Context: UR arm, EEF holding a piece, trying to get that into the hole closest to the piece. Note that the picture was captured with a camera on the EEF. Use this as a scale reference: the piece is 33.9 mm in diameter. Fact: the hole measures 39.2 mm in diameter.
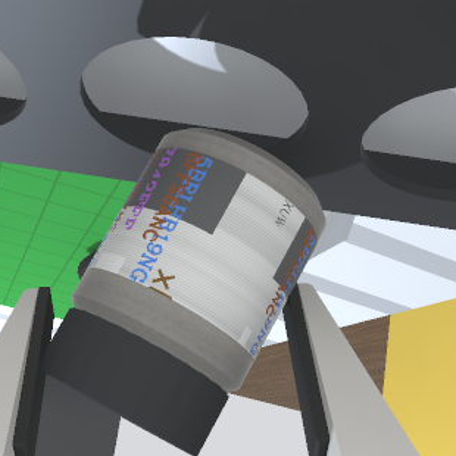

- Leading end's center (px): (246, 178)
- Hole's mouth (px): (192, 110)
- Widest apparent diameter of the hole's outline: 231 px
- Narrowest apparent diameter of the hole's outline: 123 px
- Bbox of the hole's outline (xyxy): [79, 37, 308, 164]
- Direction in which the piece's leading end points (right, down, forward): [0.48, -0.87, 0.13]
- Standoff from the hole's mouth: 5.3 mm
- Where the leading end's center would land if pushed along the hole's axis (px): (250, 152)

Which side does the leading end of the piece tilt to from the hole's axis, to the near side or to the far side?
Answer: Near side

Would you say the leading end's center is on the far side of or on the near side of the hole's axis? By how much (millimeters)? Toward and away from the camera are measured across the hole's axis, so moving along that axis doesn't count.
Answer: 11.7 mm to the far side

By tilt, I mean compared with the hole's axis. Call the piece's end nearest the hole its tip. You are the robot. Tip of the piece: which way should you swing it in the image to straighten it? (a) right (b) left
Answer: b

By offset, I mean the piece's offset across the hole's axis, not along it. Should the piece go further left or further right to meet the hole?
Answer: left

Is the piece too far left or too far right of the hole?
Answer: right
